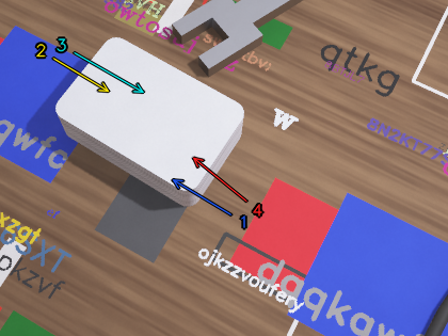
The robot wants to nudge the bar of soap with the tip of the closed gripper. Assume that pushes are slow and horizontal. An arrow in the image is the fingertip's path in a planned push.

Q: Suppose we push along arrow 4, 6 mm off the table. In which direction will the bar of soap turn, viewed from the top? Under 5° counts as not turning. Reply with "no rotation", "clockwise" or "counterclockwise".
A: no rotation
